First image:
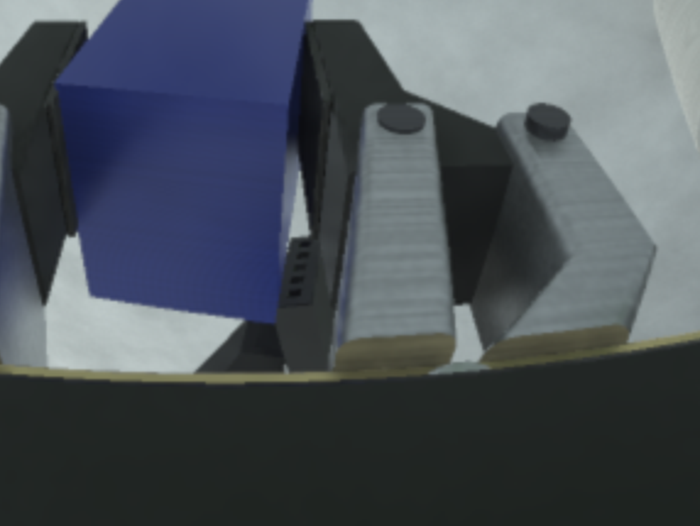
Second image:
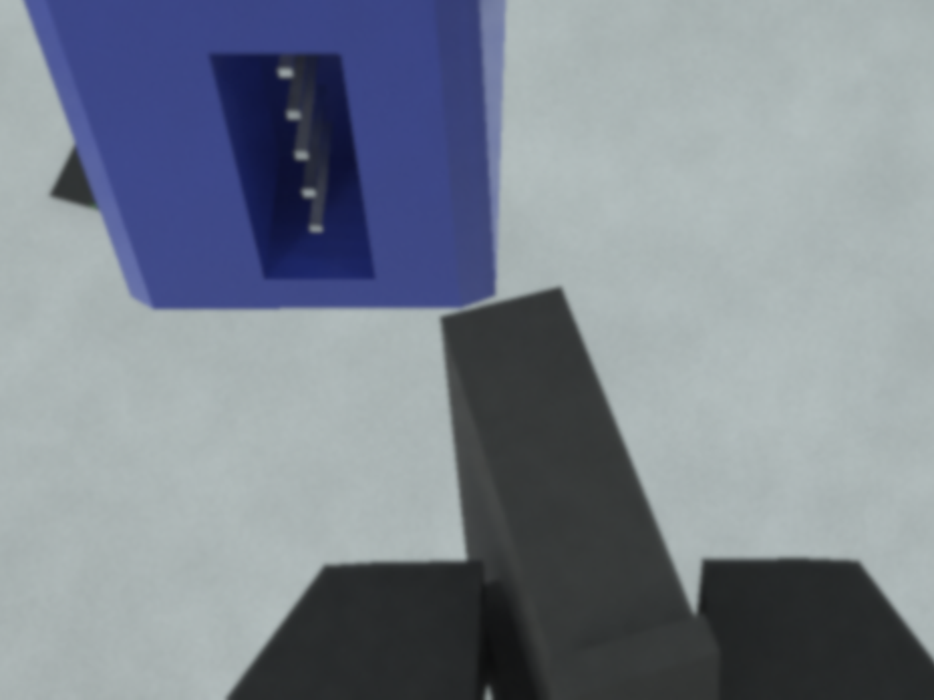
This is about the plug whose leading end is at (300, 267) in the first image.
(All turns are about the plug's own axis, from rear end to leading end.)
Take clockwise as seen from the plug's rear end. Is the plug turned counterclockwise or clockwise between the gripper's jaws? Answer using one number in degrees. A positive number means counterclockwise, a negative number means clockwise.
+2
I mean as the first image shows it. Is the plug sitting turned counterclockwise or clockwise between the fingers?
Clockwise
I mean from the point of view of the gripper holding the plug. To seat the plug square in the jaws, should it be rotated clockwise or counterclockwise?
Clockwise
